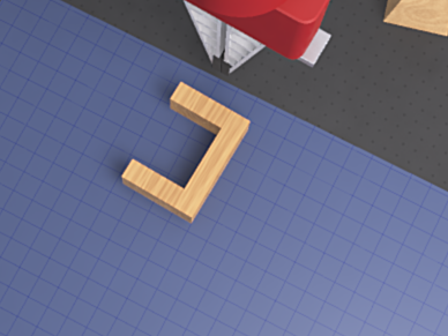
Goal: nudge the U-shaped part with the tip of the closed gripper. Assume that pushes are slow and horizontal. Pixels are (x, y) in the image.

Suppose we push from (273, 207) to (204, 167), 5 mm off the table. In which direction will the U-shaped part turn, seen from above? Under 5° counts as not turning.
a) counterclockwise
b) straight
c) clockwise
b

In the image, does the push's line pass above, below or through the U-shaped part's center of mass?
Through it

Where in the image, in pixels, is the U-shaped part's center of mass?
(194, 157)

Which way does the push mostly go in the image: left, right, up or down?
left
